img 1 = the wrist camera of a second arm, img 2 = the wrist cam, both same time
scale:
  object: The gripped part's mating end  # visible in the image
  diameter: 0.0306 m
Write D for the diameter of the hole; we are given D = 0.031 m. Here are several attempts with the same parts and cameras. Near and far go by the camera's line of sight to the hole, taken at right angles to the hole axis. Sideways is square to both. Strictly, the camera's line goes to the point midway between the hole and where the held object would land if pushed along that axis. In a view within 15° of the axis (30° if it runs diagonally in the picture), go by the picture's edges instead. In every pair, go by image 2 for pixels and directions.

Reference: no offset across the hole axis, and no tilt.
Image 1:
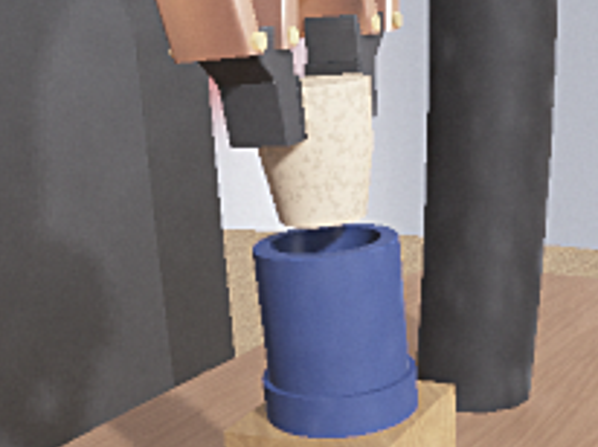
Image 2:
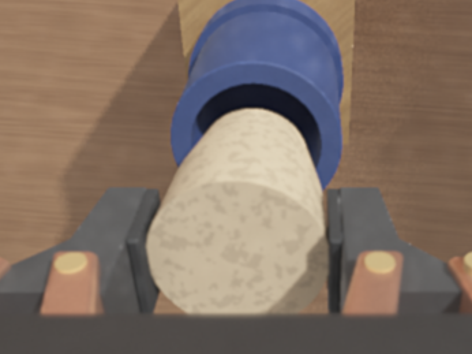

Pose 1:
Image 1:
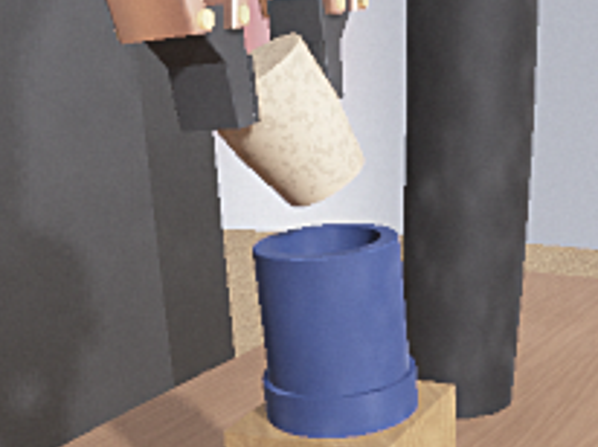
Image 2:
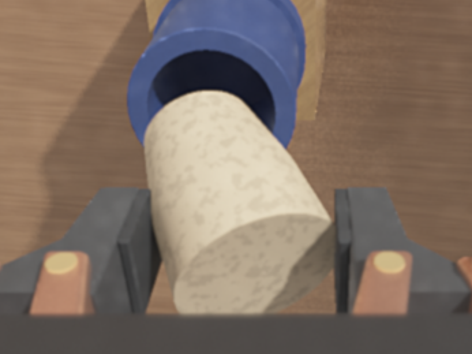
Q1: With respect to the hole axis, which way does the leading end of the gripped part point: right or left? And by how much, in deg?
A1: 28° left

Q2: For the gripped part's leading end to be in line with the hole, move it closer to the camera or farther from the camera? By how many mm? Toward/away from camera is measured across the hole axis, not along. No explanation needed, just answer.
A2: 1.8 mm farther

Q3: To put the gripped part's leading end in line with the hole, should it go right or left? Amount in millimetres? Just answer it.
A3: 0.9 mm right

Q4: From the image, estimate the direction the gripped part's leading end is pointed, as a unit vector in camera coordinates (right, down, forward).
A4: [-0.39, -0.73, 0.56]

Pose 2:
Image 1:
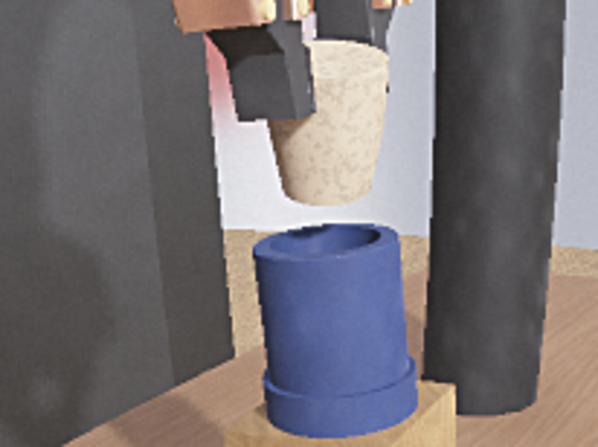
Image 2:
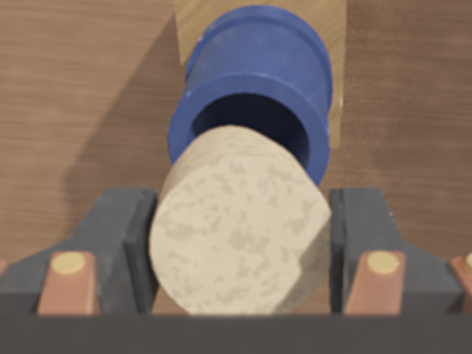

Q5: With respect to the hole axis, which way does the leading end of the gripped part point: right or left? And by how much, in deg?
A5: 8° left

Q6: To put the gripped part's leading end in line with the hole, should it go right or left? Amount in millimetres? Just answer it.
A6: 2.9 mm right

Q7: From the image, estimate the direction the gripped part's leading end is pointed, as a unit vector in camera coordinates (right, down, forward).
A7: [-0.18, -0.38, 0.91]

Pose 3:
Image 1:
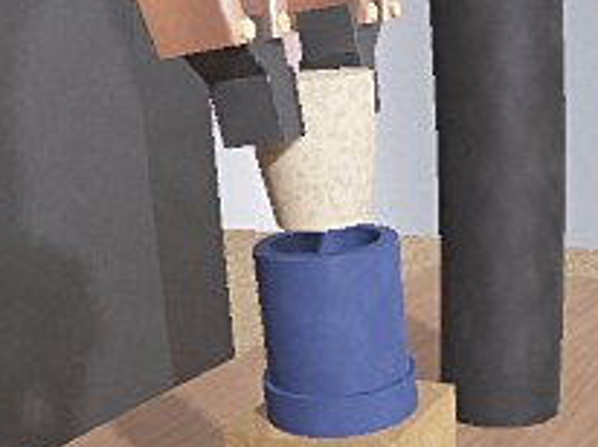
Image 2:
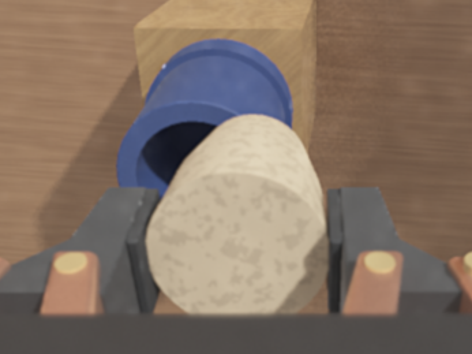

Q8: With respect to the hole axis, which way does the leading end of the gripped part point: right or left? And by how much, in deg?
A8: 0°

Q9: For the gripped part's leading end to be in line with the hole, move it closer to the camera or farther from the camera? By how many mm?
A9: 12.6 mm farther

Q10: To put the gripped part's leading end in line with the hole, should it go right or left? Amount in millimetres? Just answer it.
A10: 12.0 mm left

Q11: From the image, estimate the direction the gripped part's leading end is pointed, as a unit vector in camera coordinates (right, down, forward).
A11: [0.00, -0.50, 0.87]

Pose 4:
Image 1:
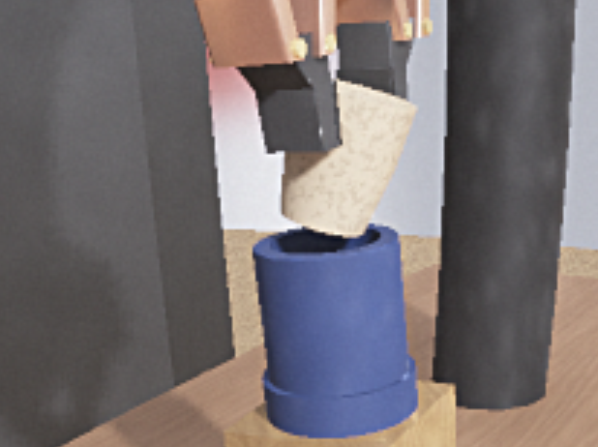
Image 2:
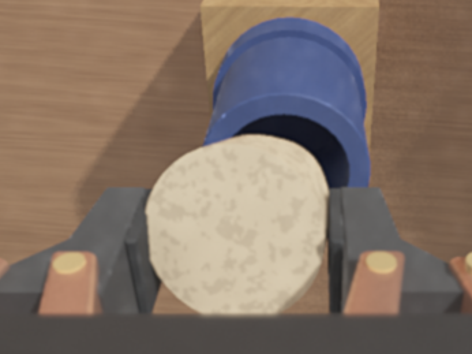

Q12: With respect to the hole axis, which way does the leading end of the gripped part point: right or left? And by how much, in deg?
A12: 10° right

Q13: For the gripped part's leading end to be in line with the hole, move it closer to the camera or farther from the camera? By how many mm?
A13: 2.0 mm closer

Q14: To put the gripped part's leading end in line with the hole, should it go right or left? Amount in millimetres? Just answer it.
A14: 2.1 mm right

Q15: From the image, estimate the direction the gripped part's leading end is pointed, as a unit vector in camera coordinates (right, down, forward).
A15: [0.14, -0.26, 0.96]
